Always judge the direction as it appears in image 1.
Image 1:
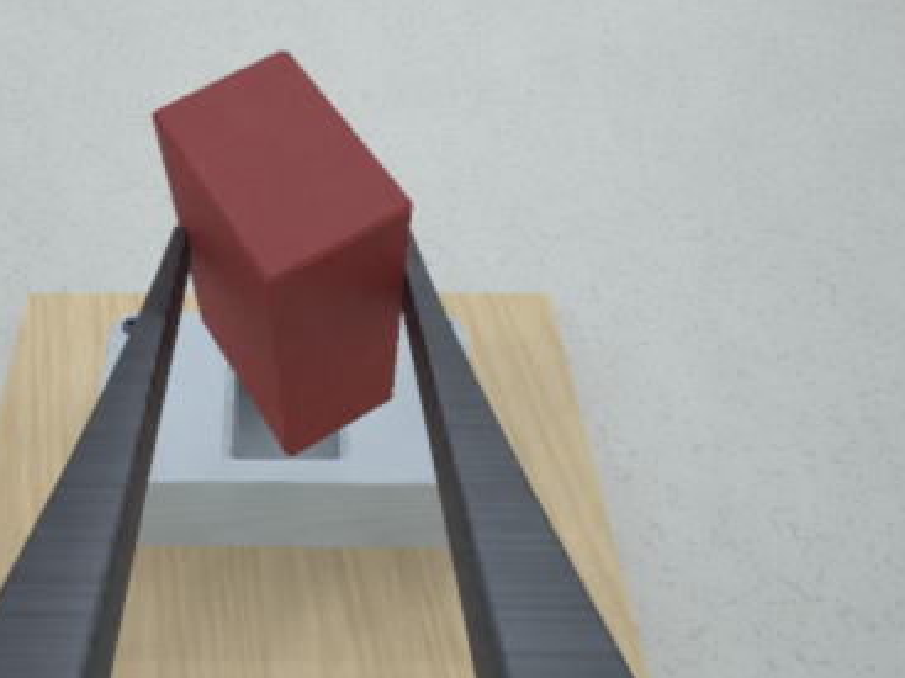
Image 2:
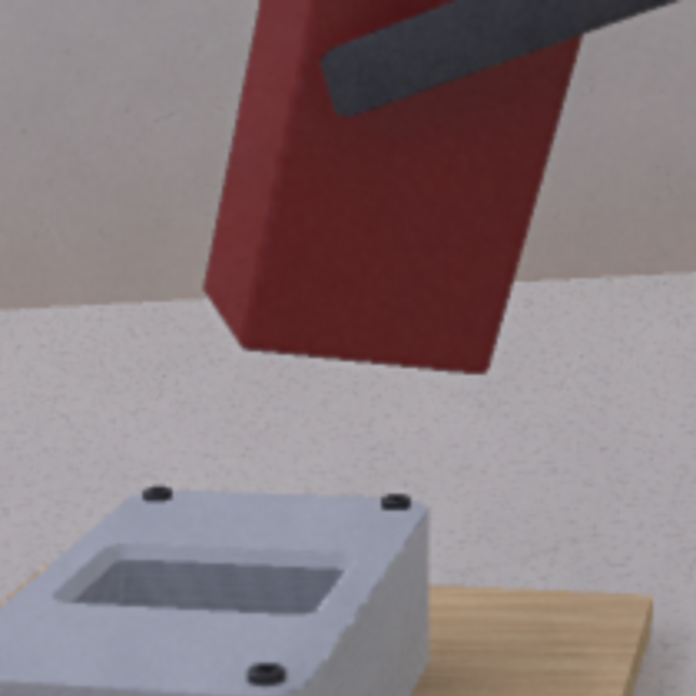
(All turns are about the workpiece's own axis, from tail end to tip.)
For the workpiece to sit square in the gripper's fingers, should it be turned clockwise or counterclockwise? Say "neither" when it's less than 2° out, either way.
Clockwise

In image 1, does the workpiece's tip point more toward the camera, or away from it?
Away
